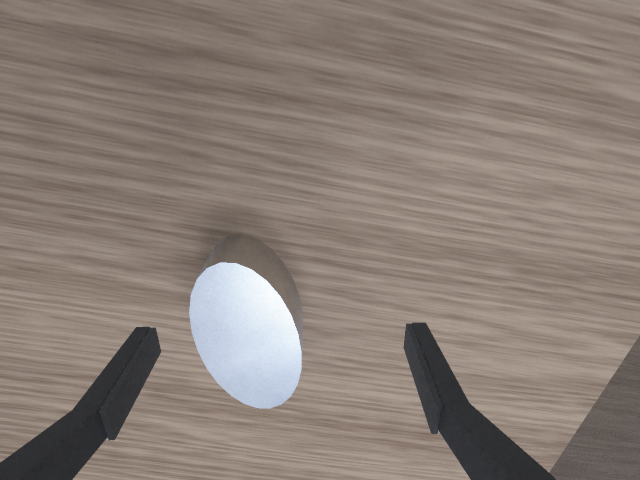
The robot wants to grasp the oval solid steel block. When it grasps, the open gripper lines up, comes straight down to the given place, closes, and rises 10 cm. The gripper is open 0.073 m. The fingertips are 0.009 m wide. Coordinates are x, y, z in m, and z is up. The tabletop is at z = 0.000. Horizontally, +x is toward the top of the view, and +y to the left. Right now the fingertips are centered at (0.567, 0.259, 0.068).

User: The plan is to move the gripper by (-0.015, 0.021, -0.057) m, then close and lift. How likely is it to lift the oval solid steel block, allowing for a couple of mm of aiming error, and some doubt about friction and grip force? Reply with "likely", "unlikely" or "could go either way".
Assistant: could go either way
